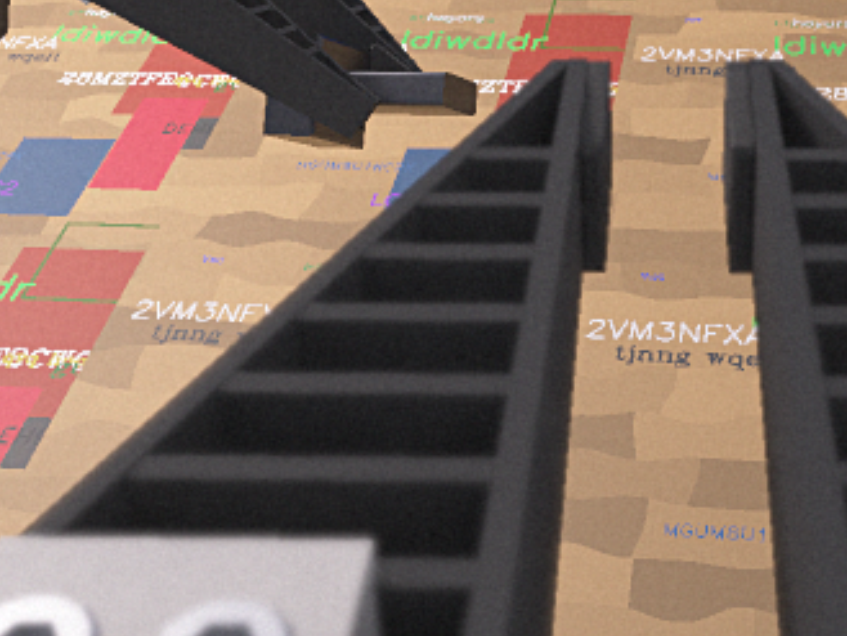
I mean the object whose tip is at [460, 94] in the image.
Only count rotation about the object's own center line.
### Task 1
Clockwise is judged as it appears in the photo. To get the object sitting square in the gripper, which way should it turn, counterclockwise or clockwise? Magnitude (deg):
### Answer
counterclockwise, 19°
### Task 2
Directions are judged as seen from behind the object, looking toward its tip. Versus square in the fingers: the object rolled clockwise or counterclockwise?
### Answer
counterclockwise
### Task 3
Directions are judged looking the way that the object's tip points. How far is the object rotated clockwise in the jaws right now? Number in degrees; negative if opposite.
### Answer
-19
